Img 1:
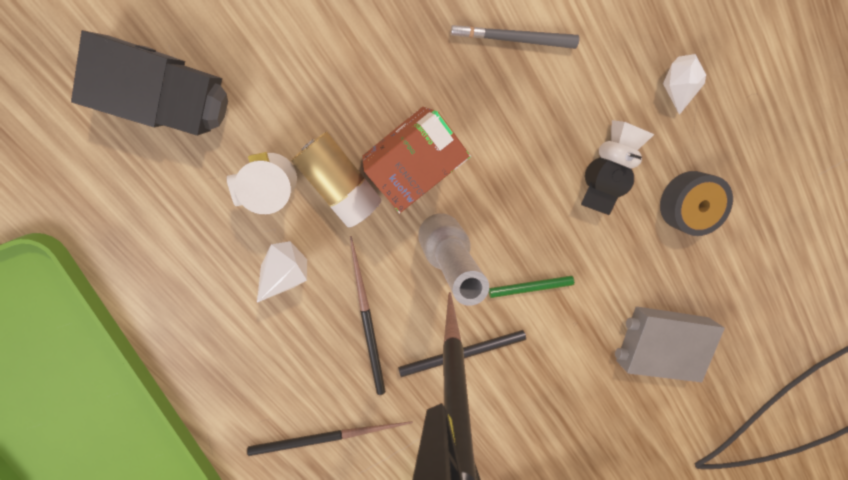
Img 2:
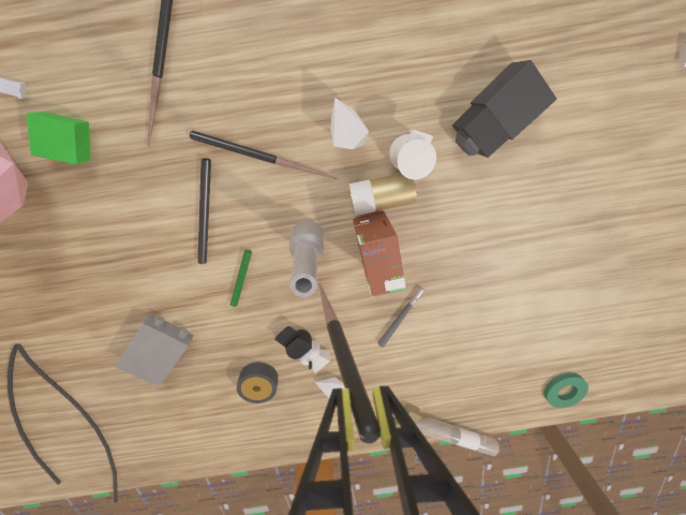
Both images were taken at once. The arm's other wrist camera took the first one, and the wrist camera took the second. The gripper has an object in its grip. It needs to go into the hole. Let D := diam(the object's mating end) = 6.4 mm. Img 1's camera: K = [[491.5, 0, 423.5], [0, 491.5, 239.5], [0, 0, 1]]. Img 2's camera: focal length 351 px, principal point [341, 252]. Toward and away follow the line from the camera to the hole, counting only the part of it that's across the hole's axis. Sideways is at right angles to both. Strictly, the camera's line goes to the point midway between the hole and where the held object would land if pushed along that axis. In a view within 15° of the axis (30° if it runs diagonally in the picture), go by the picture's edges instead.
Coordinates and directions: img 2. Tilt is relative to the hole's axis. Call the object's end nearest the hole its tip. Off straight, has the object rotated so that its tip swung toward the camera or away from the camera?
Away from the camera

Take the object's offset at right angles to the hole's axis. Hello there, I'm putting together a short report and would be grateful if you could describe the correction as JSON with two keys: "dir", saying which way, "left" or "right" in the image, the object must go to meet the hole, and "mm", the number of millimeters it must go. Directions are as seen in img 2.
{"dir": "left", "mm": 10}

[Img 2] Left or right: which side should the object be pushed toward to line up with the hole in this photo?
left

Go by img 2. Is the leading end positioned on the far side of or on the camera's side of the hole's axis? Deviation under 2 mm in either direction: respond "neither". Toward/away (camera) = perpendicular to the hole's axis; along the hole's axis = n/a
camera's side

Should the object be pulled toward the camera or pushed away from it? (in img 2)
pushed

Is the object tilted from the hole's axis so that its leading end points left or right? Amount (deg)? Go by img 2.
left, 7°

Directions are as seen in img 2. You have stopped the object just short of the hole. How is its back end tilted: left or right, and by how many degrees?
Right, 7°
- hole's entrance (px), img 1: [471, 288]
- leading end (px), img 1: [449, 293]
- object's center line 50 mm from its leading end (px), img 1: [452, 345]
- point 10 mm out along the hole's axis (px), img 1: [476, 297]
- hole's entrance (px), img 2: [303, 285]
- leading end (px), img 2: [319, 284]
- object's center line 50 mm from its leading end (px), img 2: [333, 325]
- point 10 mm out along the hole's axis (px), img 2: [303, 293]
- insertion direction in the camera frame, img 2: [-0.06, -0.42, 0.91]
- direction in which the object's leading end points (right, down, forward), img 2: [-0.19, -0.30, 0.94]
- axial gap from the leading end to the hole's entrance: 16 mm
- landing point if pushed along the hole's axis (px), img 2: [319, 271]
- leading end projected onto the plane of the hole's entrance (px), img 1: [443, 279]

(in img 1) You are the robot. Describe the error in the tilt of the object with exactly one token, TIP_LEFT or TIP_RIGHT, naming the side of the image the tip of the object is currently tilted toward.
TIP_RIGHT

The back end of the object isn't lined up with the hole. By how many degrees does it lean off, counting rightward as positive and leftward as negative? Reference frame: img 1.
-7°
